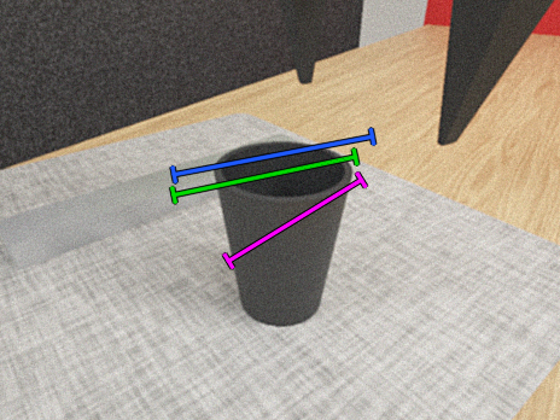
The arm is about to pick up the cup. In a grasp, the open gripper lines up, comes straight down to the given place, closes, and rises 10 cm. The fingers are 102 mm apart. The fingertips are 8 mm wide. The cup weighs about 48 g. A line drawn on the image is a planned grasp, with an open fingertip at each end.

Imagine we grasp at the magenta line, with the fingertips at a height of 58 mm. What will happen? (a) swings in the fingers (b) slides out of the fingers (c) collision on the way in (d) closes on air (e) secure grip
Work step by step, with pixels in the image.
Open fingertips: (228, 261) and (361, 179)
Way in: clear.
The fingers overlap it by 24 mm from their tips.
Width at the pads: 63 mm
Once gripped, the pads press on it about 10° from head-on.
Weight: about 48 g
Center of mass: (281, 240), 11 mm horizontally from the middle of where it's gripped
The pads can hold that.
Answer: e
